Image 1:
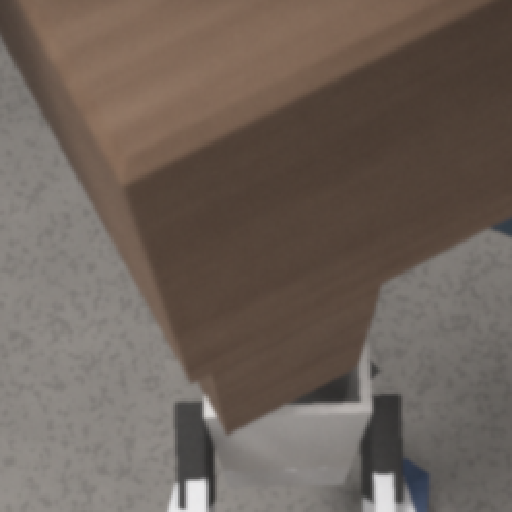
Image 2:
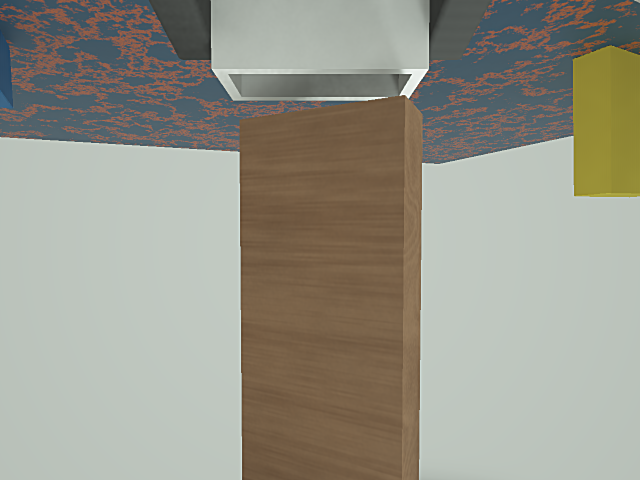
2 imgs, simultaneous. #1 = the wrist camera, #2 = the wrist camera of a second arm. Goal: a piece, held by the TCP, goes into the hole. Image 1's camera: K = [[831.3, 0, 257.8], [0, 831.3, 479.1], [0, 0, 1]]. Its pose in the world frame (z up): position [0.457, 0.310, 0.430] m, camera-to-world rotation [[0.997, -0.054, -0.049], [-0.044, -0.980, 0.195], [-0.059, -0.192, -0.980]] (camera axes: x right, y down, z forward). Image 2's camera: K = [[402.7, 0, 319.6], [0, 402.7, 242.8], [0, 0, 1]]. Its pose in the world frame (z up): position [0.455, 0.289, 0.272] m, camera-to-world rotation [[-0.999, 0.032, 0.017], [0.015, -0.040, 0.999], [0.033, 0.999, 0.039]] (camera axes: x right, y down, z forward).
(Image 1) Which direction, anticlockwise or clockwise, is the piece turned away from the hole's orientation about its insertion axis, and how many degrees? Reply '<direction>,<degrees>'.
anticlockwise,27
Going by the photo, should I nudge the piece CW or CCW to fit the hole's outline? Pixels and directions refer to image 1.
Nudge it 27° CW.
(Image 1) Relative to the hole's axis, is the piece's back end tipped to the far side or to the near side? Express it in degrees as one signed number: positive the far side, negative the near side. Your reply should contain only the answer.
0
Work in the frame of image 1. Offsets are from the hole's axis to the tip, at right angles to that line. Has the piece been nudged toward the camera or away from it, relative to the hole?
Toward it
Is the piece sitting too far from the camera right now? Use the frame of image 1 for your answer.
No
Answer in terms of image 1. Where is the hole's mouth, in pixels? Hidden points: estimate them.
(286, 377)
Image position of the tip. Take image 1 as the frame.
(279, 376)
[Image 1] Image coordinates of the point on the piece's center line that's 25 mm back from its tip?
(279, 336)
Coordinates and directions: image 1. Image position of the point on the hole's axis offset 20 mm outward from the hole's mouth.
(287, 348)
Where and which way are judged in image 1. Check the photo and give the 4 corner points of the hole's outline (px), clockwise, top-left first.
(213, 353), (358, 348), (361, 402), (214, 407)
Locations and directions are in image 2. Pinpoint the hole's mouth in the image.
(320, 86)
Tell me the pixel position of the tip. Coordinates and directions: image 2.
(328, 117)
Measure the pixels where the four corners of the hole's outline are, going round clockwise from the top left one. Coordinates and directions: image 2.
(227, 73), (412, 73), (398, 96), (241, 96)
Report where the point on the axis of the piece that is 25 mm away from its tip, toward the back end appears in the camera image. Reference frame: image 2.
(328, 244)
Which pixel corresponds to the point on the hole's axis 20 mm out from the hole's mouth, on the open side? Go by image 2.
(320, 186)
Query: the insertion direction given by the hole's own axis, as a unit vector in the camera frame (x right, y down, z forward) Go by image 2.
[0.00, -1.00, -0.04]
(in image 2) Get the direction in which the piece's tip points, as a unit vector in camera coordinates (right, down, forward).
[0.00, -1.00, -0.04]
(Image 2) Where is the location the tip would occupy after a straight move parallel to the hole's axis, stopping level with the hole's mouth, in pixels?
(328, 83)
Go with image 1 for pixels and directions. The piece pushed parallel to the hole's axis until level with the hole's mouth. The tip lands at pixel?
(279, 385)
